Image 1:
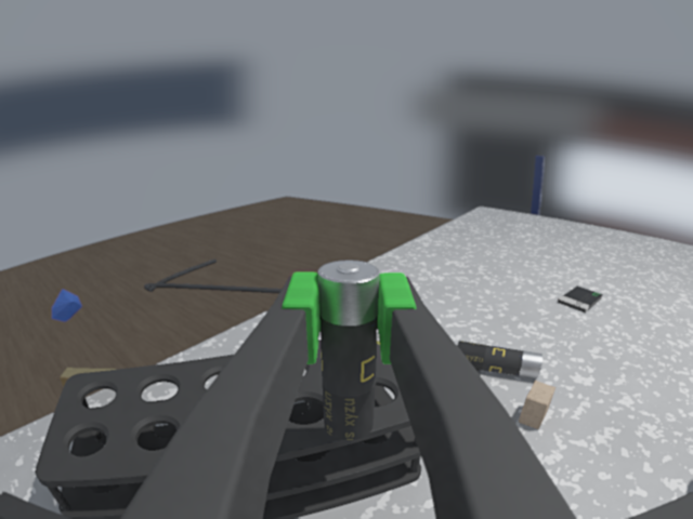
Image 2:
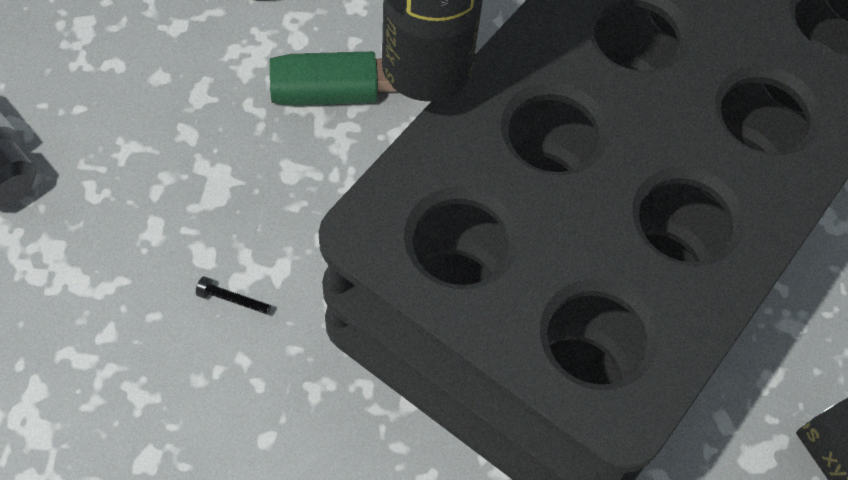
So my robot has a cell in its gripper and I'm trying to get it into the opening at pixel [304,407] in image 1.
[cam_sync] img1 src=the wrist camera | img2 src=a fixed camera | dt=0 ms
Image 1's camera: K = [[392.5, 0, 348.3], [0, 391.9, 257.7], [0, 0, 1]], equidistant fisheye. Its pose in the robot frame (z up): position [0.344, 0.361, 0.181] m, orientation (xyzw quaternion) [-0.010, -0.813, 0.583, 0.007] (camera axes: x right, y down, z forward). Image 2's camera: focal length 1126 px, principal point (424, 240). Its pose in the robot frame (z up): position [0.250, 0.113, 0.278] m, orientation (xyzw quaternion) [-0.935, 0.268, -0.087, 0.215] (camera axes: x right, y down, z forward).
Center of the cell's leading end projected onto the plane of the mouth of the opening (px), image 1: (348, 441)
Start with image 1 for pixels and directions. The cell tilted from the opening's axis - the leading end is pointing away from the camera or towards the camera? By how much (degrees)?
0°
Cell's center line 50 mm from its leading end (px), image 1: (348, 321)
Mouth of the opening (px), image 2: (555, 127)
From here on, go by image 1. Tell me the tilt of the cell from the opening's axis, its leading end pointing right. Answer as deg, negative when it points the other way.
0
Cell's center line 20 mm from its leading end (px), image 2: (431, 9)
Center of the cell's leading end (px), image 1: (348, 423)
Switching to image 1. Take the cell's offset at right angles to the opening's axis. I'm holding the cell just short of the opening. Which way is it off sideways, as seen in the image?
Right.
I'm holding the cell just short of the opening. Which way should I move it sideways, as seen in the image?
Left.
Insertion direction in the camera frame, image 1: [0.00, 0.95, 0.32]
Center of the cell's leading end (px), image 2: (427, 64)
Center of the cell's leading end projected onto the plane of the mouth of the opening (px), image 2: (424, 92)
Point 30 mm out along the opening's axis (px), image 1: (300, 357)
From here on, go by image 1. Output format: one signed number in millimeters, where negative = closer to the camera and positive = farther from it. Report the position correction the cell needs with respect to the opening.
25
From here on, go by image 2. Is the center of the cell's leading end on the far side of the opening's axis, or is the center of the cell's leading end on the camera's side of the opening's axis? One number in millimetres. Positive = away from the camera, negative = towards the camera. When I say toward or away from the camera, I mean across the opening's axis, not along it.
4
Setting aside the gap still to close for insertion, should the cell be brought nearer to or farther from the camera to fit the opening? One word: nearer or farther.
nearer
